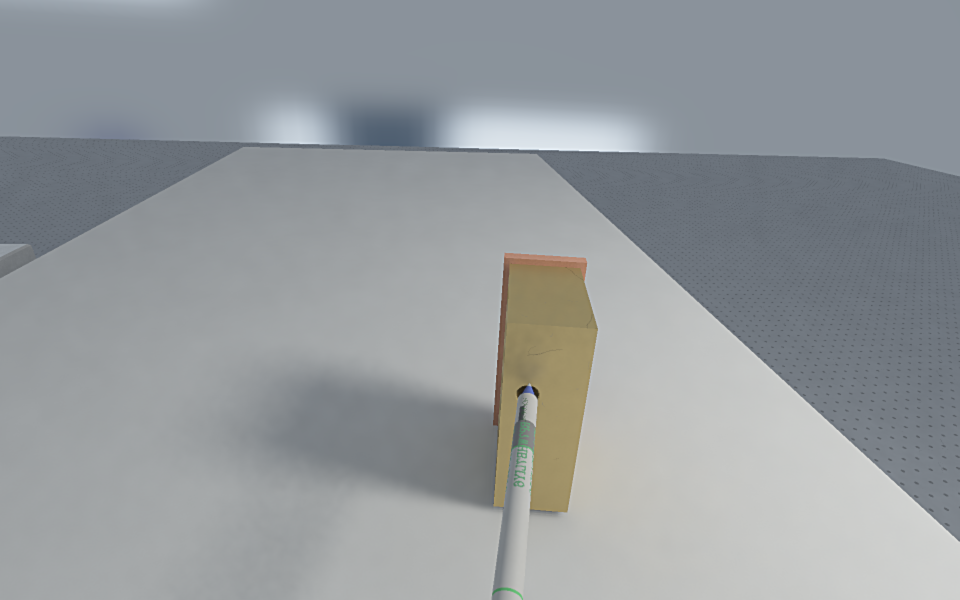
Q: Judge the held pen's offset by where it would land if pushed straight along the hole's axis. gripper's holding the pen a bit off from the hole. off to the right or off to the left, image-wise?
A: to the right
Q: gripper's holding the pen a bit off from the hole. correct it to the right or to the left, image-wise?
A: to the left
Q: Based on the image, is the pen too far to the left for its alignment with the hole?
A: No
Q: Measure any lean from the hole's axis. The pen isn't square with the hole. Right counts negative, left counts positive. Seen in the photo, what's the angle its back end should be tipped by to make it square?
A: -5°
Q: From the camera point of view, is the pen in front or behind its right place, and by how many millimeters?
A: In front, 5.2 mm
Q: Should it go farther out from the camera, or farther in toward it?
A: Farther out from the camera, 5.2 mm.
